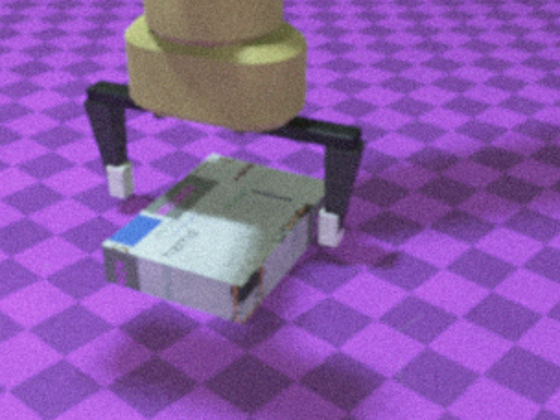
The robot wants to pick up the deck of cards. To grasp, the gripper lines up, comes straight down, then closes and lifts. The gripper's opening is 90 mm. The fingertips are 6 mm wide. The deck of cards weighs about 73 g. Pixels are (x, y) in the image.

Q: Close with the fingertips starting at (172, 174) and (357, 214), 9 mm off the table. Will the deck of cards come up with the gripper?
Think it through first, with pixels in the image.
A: Way in: clear.
The fingers overlap it by 8 mm from their tips.
Width at the pads: 61 mm
Once gripped, the pads press on it head-on.
Weight: about 73 g
Center of mass: (226, 229), 33 mm horizontally from the middle of where it's gripped
The pads can hold that.
Answer: Yes.
